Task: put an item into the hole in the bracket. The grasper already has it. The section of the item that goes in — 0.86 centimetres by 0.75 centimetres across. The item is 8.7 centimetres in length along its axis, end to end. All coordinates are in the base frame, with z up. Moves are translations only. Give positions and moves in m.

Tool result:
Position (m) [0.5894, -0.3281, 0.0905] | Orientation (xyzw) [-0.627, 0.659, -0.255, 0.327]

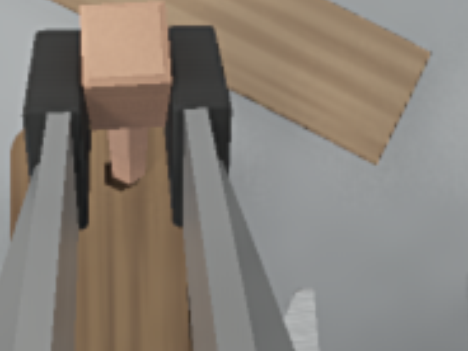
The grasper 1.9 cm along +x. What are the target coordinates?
[0.6084, -0.3281, 0.0905]
